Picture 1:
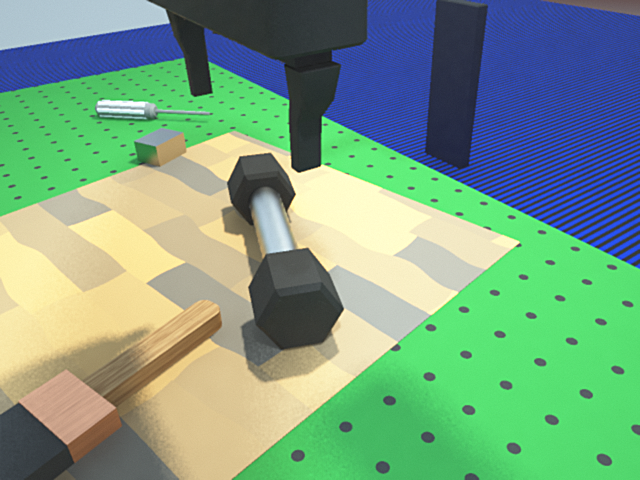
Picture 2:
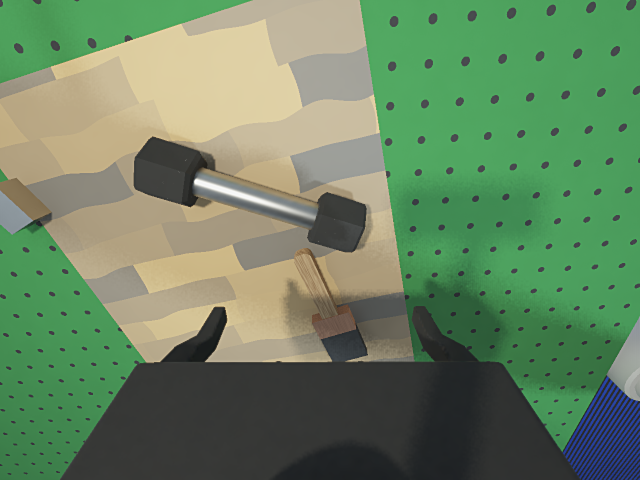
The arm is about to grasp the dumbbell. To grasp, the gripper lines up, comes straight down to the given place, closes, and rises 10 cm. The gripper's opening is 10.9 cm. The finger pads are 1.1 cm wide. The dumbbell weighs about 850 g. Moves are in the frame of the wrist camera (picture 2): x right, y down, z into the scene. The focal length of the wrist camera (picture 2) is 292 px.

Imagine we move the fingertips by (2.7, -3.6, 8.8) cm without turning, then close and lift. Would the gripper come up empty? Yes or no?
Yes

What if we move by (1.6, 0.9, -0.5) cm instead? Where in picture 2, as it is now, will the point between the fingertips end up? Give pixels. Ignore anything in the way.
(346, 331)

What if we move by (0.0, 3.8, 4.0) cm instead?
(319, 352)
